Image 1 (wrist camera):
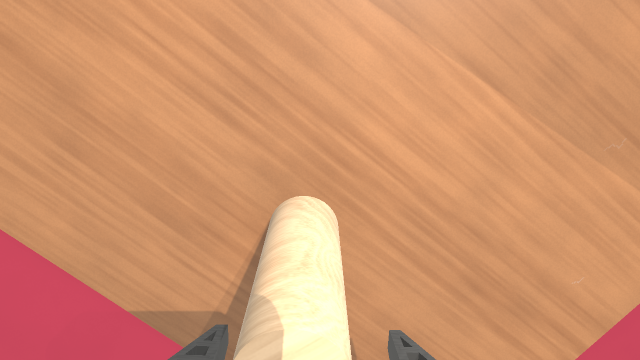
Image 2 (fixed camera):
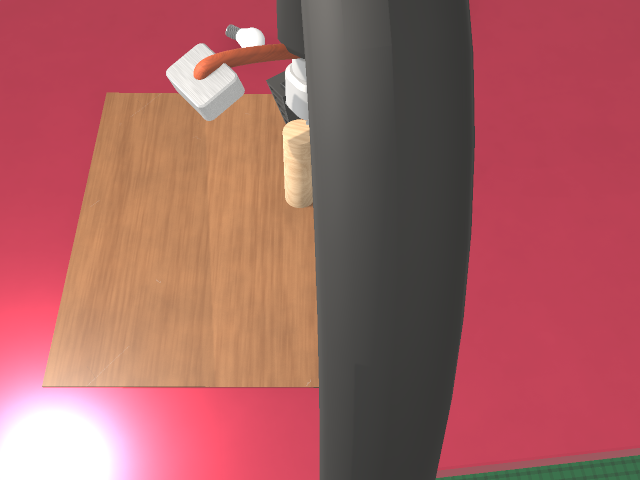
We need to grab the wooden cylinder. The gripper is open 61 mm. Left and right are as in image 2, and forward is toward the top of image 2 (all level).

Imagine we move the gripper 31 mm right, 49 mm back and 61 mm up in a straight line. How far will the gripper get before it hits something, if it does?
About 31 mm
